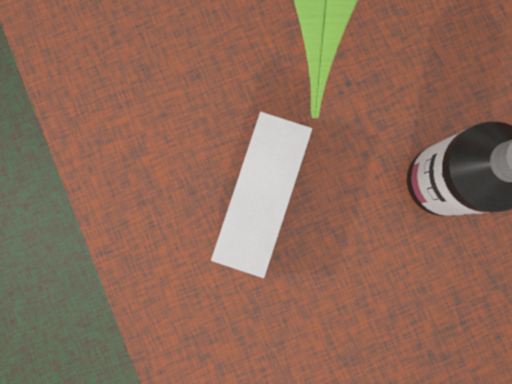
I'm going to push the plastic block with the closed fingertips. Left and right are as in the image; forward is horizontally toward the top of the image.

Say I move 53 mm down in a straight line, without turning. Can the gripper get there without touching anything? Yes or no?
Yes
